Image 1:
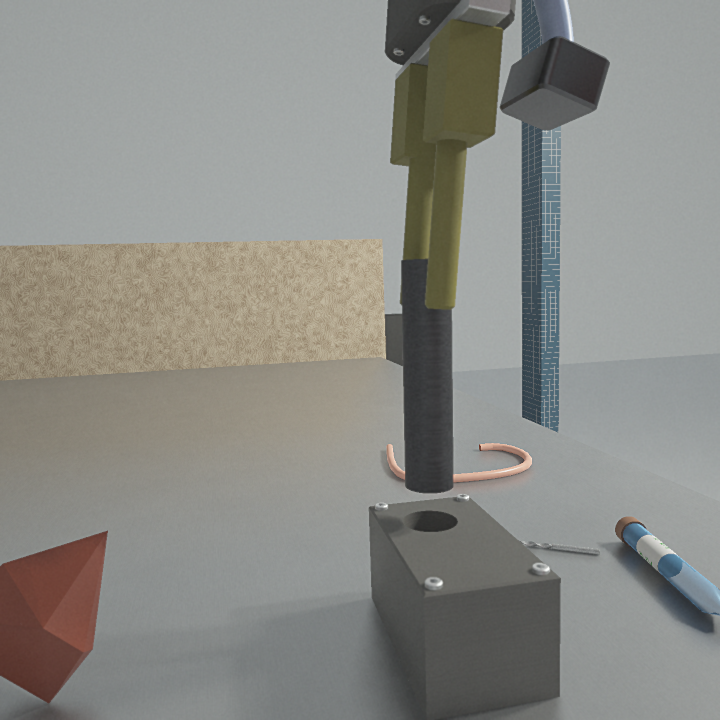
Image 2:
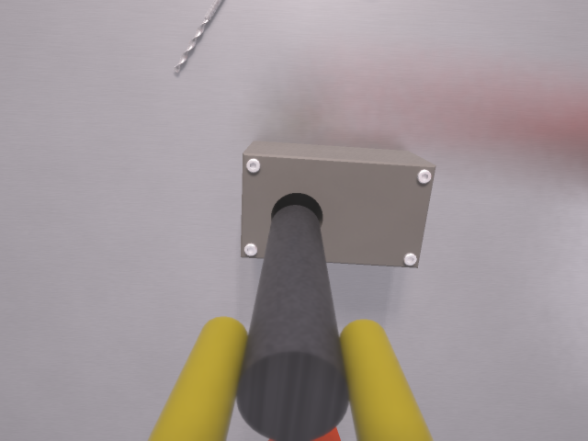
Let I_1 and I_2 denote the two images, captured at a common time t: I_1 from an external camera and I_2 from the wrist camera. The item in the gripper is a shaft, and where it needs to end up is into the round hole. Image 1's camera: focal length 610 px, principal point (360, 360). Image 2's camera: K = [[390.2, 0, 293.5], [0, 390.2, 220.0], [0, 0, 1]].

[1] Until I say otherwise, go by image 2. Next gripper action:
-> It's lined up and straight, so slide it straight in.
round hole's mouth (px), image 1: (430, 520)
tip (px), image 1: (429, 485)
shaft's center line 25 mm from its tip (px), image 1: (428, 433)
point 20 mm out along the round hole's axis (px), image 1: (429, 480)
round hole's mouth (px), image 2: (296, 218)
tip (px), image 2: (295, 228)
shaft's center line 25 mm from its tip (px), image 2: (294, 249)
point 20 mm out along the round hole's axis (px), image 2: (297, 231)
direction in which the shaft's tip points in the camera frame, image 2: [0.01, -0.31, 0.95]
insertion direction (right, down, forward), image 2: [0.01, -0.31, 0.95]
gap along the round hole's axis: 17.2 mm
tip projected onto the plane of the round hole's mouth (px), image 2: (295, 217)
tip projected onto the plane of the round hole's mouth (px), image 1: (429, 520)
